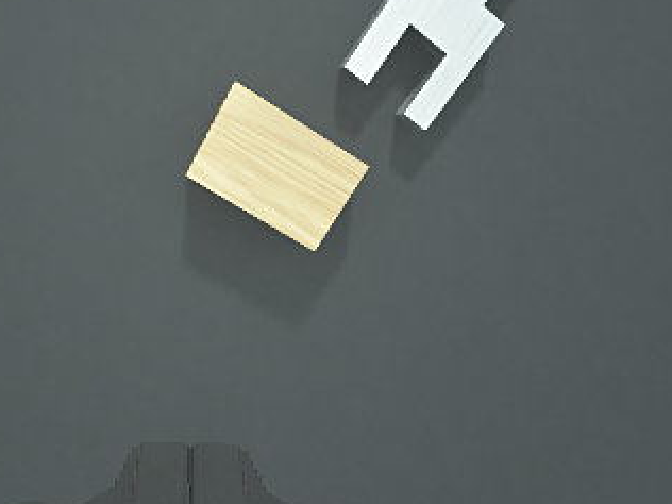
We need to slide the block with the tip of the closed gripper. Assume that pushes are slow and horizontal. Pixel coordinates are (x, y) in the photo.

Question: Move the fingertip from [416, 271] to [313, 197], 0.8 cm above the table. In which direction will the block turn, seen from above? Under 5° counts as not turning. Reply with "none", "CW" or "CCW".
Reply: none
